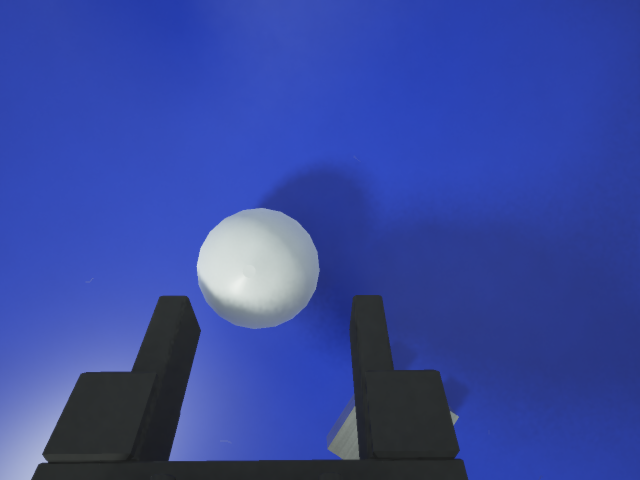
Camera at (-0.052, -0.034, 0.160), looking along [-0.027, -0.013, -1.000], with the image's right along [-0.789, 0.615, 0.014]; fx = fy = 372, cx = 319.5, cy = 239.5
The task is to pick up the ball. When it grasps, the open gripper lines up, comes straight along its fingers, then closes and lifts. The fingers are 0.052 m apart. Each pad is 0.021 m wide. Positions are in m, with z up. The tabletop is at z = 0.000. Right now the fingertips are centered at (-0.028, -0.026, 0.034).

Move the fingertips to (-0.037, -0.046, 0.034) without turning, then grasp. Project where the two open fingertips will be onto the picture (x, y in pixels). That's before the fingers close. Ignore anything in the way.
(180, 249) and (334, 248)

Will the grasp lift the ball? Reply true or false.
true
